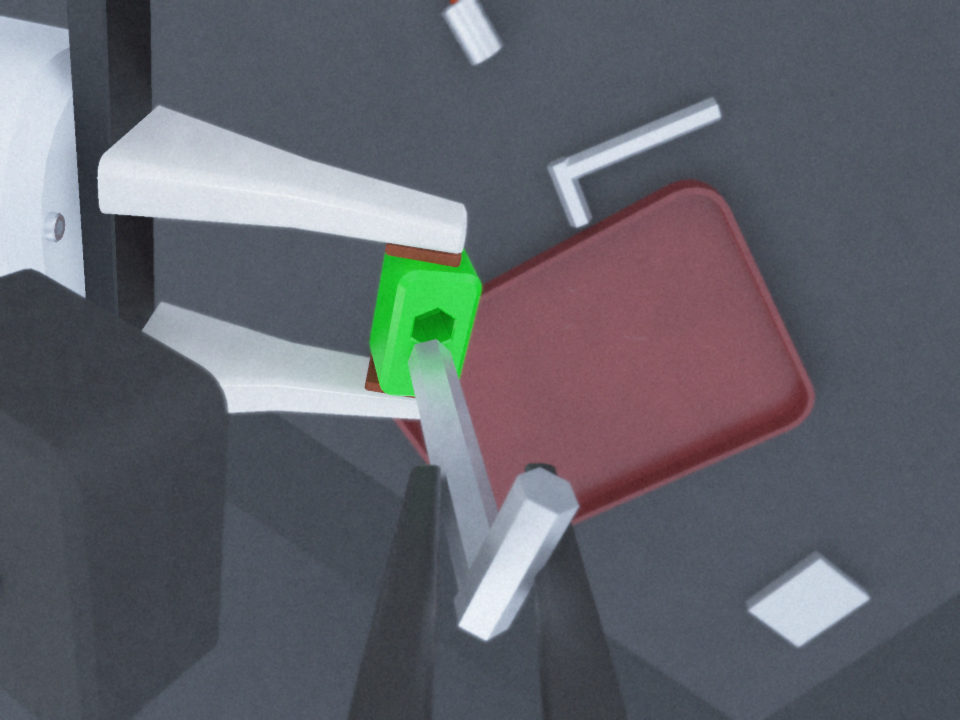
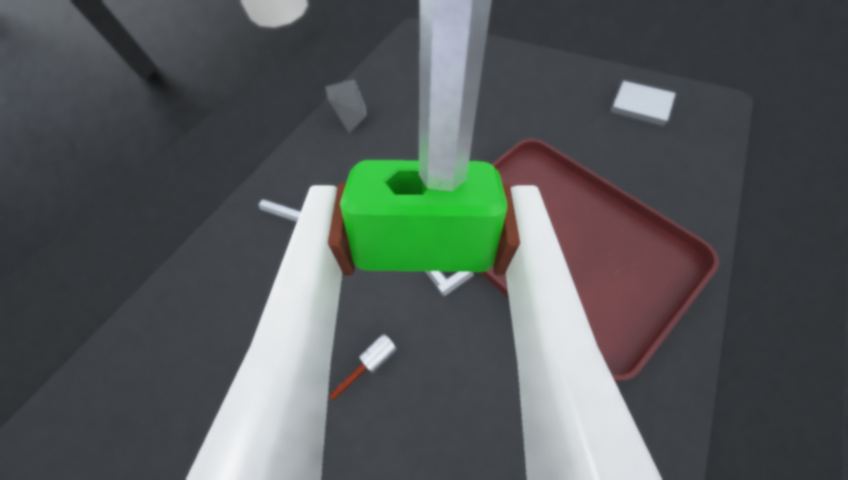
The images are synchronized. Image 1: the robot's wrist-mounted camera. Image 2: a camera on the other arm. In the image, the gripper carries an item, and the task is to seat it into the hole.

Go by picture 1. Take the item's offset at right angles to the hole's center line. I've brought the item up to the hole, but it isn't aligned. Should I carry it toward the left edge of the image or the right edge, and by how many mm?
The right edge, 2.6 mm
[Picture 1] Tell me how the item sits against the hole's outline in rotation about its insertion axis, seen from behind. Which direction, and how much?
Clockwise, 8 degrees
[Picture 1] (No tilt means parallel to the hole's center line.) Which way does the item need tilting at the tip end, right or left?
Left
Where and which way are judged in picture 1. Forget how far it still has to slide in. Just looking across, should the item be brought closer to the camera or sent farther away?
closer
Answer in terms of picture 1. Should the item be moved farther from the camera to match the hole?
No
